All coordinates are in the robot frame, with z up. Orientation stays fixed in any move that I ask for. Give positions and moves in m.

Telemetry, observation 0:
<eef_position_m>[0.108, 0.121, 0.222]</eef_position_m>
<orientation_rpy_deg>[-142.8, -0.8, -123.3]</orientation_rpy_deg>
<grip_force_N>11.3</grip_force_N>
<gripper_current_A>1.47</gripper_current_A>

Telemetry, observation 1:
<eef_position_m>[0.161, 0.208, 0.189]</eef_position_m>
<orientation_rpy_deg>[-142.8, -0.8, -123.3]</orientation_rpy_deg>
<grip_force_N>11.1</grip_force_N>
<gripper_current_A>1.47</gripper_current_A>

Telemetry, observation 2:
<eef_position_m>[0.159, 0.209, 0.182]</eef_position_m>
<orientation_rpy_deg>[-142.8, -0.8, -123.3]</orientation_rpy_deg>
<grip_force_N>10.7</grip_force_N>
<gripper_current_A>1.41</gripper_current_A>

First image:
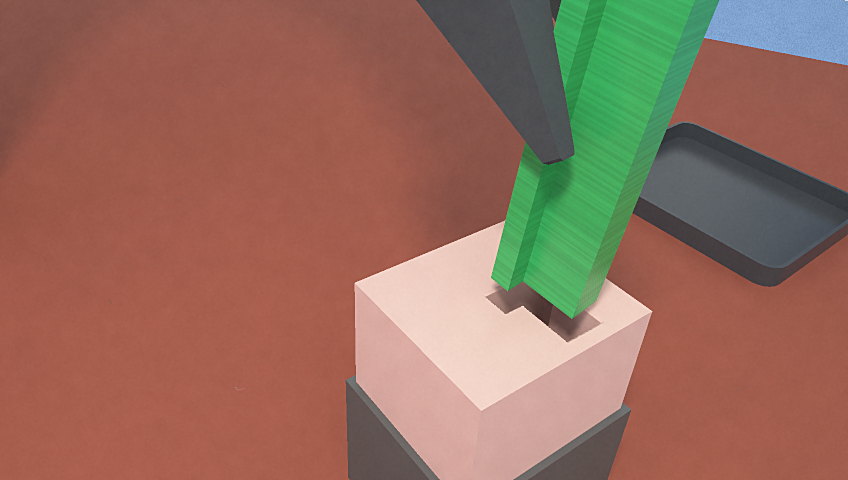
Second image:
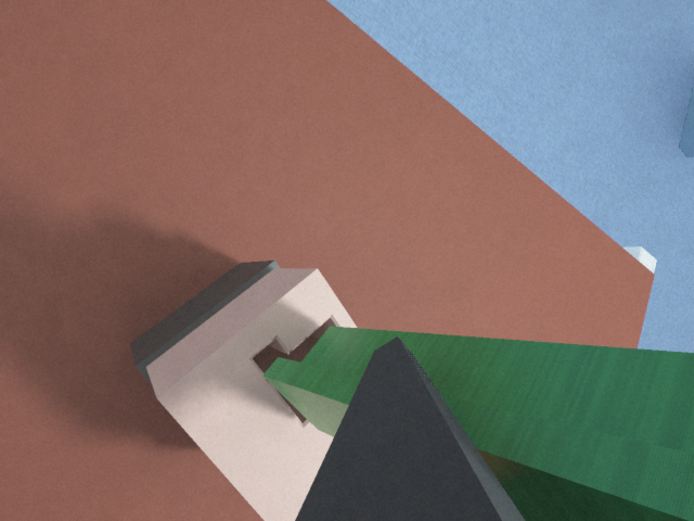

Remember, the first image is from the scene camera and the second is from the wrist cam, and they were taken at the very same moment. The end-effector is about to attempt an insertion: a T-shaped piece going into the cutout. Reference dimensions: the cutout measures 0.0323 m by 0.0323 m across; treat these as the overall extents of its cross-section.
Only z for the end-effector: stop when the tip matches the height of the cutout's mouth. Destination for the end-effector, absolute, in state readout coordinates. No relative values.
[0.159, 0.209, 0.175]
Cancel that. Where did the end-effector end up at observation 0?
[0.108, 0.121, 0.222]
